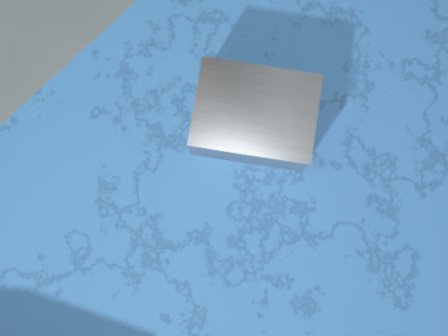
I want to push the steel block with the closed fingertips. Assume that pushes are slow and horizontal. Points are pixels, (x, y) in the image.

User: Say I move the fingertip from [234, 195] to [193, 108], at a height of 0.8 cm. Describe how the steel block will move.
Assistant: It slides, and turns clockwise by about 40° (seen from above).
